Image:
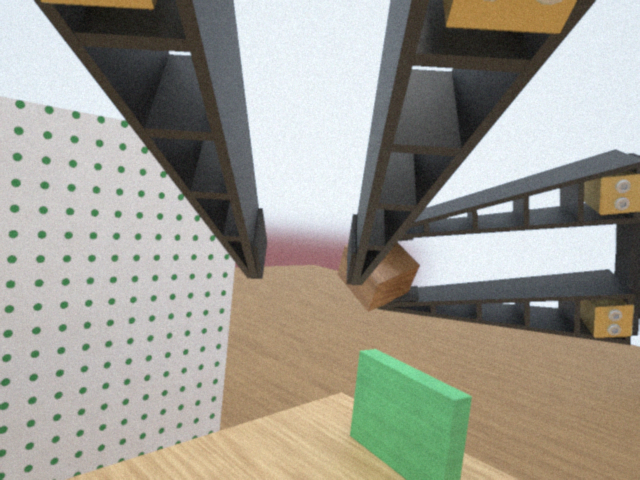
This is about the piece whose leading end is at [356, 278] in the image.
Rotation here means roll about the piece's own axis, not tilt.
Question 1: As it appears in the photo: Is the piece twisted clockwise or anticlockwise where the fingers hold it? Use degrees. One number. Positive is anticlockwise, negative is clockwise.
-31

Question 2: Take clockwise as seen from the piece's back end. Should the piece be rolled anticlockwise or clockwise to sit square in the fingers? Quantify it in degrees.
31° clockwise

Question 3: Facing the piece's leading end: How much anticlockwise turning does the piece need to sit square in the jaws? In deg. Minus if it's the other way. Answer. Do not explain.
31

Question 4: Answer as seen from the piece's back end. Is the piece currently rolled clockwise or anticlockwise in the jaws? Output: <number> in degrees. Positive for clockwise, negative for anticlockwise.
-31
